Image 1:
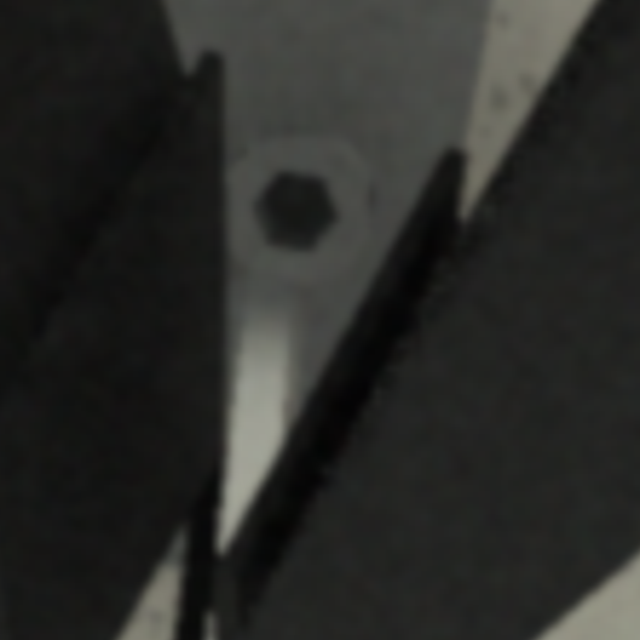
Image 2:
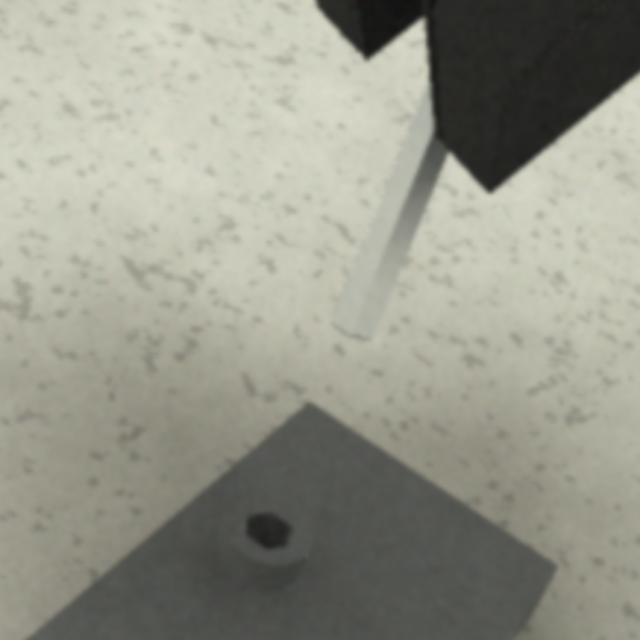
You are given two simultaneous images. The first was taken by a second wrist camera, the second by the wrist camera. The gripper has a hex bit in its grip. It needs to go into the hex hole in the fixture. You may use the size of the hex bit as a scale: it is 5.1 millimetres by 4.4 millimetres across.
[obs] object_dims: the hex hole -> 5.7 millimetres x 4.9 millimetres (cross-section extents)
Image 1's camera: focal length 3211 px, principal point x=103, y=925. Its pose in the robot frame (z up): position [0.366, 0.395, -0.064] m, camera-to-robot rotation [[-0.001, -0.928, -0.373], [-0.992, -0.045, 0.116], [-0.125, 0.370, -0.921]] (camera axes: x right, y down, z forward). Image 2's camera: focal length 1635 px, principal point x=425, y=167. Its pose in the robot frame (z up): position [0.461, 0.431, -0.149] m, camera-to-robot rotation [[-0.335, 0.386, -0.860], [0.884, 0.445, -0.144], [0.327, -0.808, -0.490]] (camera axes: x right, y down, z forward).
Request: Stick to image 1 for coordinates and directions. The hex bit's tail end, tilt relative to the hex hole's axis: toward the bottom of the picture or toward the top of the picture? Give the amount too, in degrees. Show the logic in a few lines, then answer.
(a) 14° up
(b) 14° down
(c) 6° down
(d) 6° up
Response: Tip at x=259, y=307
20 mm back along its center line: x=242, y=474
If it were straight, that would be at x=227, y=383
The difference has a component of 93.3 px toward the bottom of the picture
At about 19.45 px/mm, that's 93.3 / 19.45 = 4.8 mm
Its tail end leans asin(4.8 / 20) = 14° that way, so its tip points toward the top of the picture
Final answer: b
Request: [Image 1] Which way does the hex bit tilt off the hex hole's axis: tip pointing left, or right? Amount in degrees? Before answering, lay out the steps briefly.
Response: Tip at x=259, y=307
20 mm back along its center line: x=242, y=474
If it were straight, that would be at x=227, y=383
The difference has a component of 15.2 px right
At about 19.85 px/mm, that's 15.2 / 19.85 = 0.8 mm
Its tail end leans asin(0.8 / 20) = 2° that way, so its tip points left
Final answer: left, 2°
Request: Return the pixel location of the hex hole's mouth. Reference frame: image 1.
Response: x=295, y=211
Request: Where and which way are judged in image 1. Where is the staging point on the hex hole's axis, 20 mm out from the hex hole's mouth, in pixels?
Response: x=271, y=268
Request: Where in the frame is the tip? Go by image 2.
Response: x=351, y=328
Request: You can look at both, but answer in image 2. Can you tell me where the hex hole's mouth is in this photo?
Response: x=269, y=530
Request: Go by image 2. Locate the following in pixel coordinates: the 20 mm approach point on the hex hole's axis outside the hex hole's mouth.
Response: x=325, y=390
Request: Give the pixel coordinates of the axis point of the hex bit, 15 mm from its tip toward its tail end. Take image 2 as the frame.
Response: x=407, y=192
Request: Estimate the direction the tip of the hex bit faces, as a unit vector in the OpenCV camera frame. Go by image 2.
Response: [-0.36, 0.89, 0.26]
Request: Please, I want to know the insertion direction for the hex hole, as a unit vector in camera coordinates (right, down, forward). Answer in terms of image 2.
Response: [-0.33, 0.81, 0.49]
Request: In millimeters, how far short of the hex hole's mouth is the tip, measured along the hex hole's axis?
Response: 27.6 mm
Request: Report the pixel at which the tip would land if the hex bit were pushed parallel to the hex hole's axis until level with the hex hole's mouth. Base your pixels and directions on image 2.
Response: x=272, y=526
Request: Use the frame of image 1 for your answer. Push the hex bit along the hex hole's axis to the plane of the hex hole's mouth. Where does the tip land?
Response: x=294, y=224
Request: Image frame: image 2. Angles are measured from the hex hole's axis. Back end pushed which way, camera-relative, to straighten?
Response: Toward the camera.
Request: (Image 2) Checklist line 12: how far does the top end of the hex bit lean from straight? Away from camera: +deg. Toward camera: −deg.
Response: 14°
